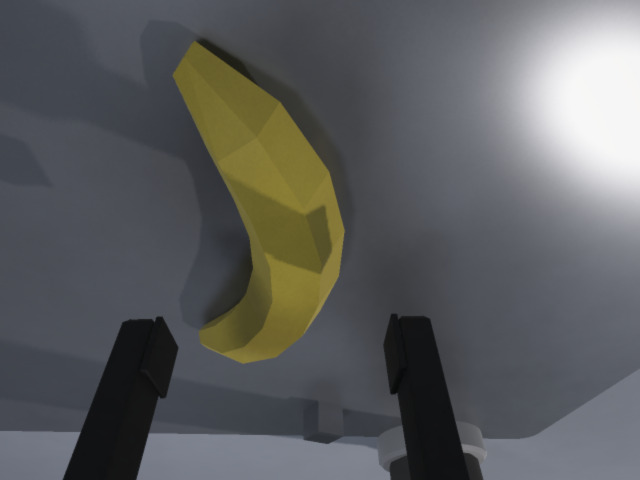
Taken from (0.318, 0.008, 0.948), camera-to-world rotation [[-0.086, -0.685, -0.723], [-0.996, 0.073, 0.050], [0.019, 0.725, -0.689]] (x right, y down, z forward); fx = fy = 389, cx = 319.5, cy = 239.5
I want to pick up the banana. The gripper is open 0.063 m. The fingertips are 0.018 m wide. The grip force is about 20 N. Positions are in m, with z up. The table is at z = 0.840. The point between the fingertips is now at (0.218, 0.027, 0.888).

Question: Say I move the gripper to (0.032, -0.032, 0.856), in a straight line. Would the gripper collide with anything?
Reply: No

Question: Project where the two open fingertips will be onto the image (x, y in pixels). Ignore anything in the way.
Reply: (364, 424) and (455, 422)

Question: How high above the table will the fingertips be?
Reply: 0.016 m

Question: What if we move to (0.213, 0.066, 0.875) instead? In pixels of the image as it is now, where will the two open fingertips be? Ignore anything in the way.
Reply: (69, 311) and (261, 309)

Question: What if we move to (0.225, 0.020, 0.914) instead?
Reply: (163, 413) and (434, 408)
